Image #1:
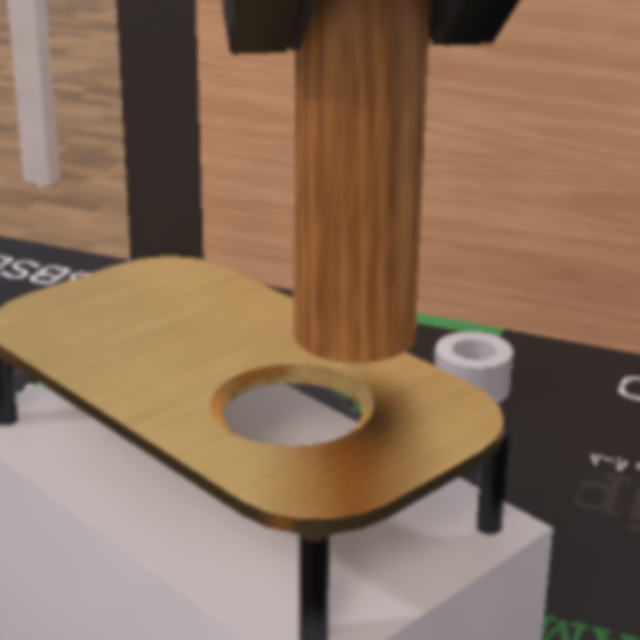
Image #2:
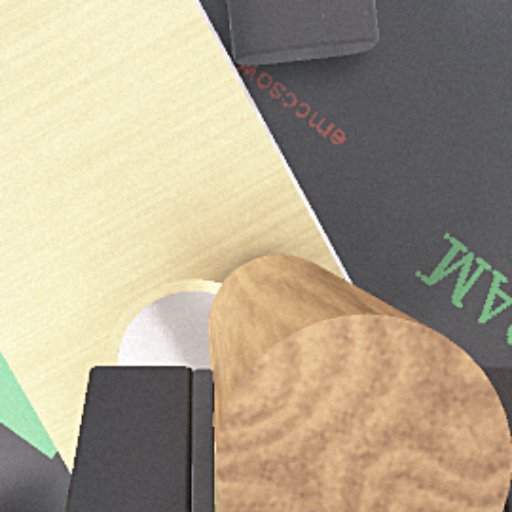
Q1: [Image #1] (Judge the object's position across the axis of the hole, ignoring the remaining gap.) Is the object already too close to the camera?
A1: No
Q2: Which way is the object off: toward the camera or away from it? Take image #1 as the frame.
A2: Away from the camera, 11.2 mm.
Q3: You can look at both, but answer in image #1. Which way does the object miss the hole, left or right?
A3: right
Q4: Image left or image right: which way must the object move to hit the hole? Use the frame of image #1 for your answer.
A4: Image left
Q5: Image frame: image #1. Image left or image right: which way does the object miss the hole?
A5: Image right
